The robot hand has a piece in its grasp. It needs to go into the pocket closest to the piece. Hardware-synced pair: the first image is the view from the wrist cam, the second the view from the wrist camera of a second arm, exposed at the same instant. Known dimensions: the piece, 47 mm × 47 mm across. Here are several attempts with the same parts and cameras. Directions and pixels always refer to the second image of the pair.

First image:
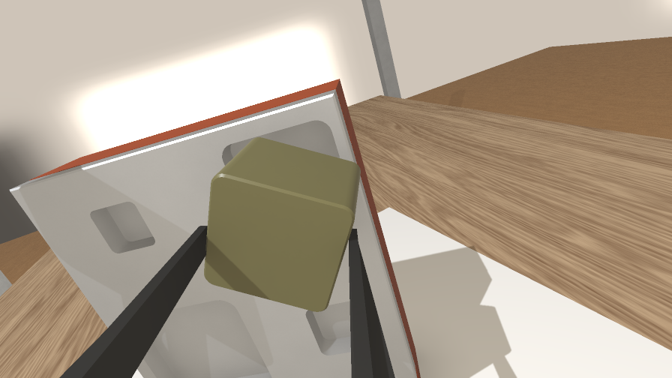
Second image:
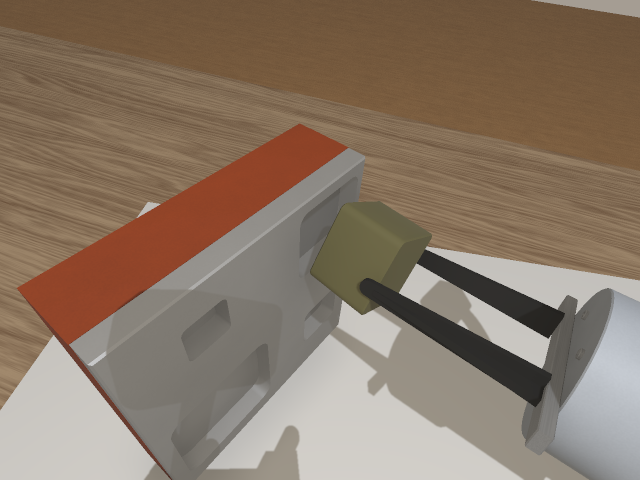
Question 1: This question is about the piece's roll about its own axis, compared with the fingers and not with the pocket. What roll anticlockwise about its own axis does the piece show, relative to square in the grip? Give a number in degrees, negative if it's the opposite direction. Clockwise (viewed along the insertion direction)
-12.9

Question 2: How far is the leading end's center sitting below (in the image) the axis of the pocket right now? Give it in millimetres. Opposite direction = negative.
-1.2

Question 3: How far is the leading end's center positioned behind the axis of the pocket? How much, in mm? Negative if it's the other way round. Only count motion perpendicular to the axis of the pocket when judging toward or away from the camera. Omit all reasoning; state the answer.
4.7

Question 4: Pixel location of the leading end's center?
[346, 236]

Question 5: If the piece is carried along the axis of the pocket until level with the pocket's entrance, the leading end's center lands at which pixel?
[332, 227]

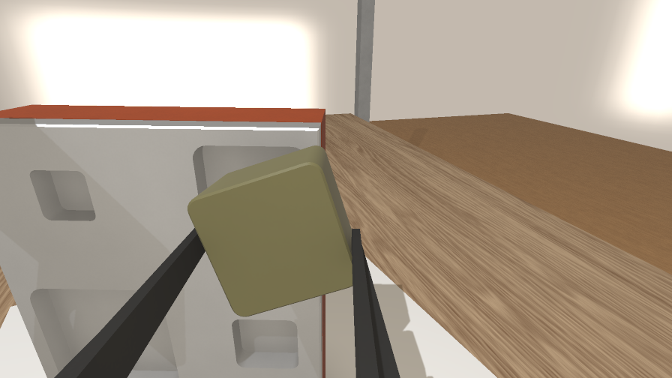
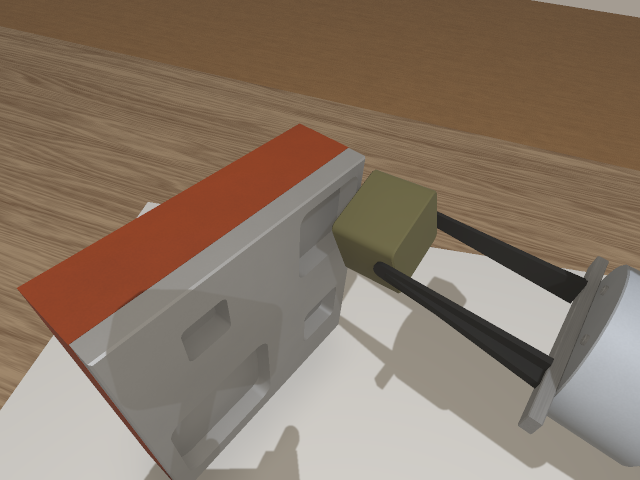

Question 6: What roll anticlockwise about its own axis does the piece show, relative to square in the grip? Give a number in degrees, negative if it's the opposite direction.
18.6

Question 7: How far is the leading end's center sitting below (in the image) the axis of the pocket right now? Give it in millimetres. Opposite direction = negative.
-13.6

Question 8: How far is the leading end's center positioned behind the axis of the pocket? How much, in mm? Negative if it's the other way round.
12.1

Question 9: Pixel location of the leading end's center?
[359, 219]

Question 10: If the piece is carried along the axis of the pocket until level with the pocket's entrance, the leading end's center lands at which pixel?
[346, 212]

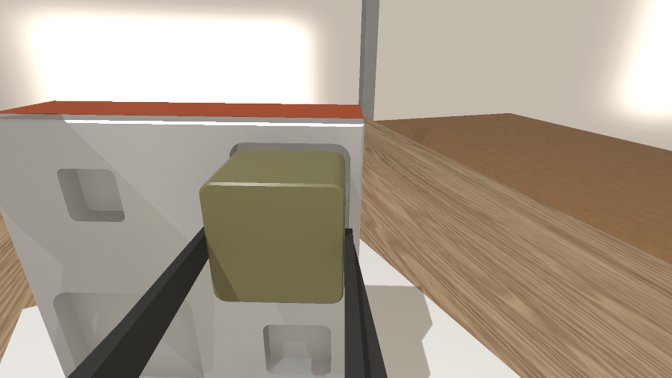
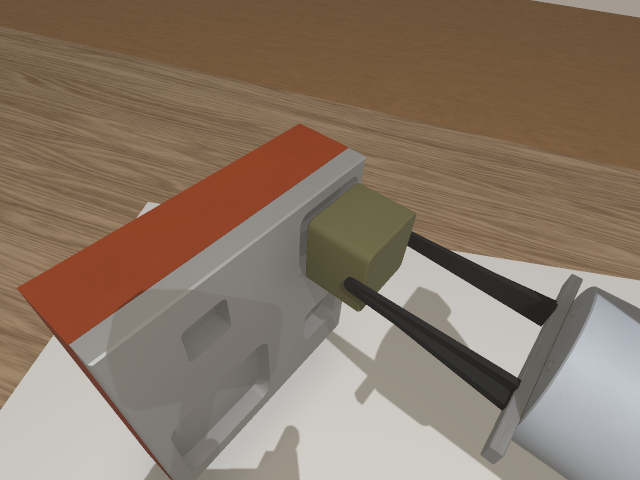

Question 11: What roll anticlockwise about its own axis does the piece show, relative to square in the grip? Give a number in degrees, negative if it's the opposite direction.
0.0

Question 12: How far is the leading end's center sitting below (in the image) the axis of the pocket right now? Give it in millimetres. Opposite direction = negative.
0.0

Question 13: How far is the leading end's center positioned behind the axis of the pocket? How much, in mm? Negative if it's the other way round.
0.0

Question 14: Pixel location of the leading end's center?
[331, 230]

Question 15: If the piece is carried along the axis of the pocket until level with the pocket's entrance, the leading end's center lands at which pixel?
[328, 228]

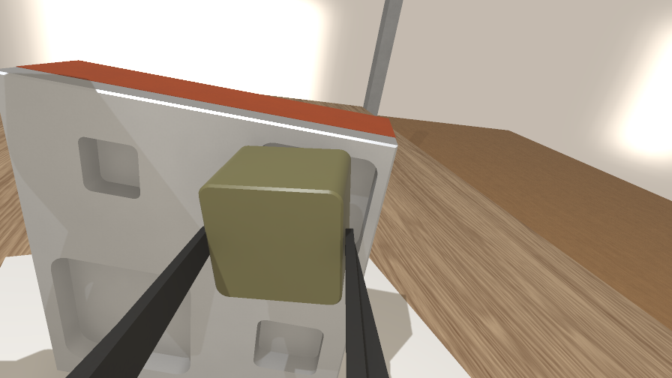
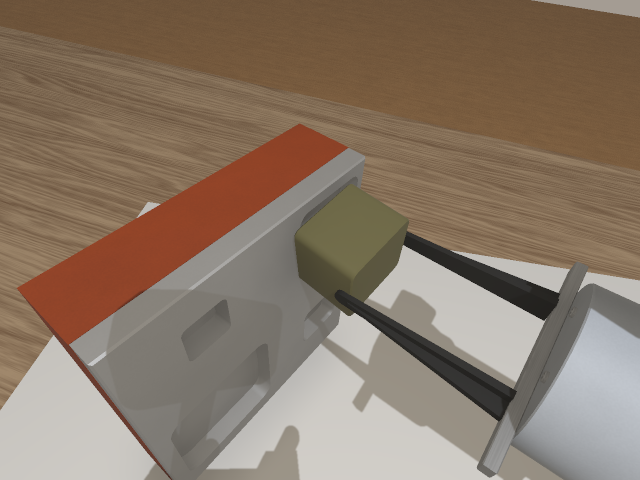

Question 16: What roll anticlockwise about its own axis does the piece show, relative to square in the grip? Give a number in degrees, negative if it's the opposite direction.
0.2

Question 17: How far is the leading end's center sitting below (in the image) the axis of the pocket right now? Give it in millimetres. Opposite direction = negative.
3.0

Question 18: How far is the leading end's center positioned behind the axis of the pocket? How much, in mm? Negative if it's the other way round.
-7.0

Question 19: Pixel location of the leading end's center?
[324, 231]

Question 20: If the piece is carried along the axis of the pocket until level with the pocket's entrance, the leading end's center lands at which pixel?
[321, 230]
